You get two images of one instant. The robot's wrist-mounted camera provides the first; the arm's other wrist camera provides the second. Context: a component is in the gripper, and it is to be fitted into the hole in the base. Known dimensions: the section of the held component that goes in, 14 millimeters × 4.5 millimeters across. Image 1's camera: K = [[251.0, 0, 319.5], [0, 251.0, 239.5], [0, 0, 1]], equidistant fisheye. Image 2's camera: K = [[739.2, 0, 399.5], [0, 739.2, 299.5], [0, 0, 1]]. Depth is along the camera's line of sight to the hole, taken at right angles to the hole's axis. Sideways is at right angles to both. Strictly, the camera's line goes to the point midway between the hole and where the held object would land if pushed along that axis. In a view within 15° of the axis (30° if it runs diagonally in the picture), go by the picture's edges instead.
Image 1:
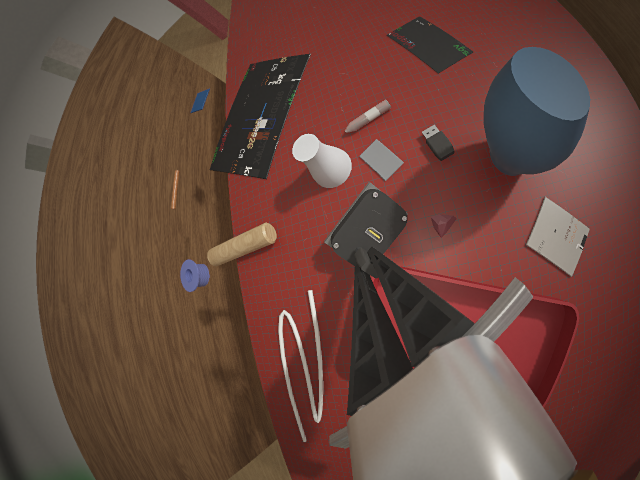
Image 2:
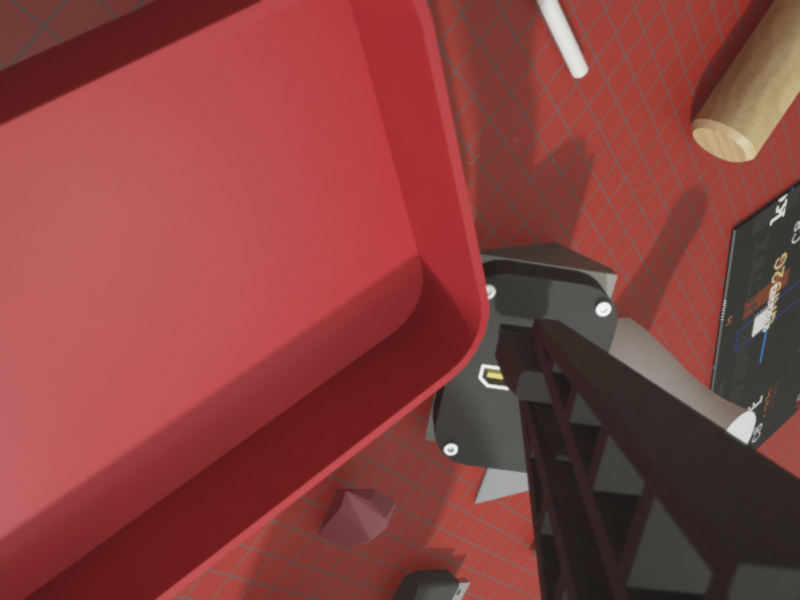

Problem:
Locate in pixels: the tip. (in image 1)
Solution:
(363, 252)
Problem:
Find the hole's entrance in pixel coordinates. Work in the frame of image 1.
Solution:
(374, 234)
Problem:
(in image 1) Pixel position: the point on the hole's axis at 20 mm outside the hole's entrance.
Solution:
(382, 242)
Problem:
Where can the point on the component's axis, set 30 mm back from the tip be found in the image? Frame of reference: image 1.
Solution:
(371, 269)
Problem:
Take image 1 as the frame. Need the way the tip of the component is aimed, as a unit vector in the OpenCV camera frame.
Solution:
[-0.03, -0.36, 0.93]
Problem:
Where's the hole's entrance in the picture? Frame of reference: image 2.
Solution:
(507, 378)
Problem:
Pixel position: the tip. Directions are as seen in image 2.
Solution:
(524, 334)
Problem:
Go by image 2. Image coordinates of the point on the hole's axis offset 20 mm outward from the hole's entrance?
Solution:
(520, 418)
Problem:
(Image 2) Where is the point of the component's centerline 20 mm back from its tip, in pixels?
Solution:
(540, 367)
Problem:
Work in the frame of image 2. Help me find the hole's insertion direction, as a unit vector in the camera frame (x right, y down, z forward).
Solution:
[-0.02, -0.40, 0.92]
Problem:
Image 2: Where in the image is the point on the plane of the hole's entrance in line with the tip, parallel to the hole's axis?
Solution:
(521, 327)
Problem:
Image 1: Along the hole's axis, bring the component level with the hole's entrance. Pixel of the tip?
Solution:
(362, 250)
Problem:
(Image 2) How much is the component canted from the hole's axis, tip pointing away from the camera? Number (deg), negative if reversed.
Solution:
2
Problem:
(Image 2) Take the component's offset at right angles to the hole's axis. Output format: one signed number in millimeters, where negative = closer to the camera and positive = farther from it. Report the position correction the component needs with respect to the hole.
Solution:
13.8
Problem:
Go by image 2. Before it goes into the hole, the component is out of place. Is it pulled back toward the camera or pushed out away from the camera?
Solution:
Pulled back
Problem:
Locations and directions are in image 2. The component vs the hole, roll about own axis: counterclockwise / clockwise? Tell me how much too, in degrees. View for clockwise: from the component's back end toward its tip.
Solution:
Counterclockwise, 1 degree
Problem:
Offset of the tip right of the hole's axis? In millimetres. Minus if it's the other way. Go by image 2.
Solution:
8.1
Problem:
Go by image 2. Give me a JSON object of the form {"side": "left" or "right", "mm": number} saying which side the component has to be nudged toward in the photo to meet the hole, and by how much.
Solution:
{"side": "left", "mm": 8.1}
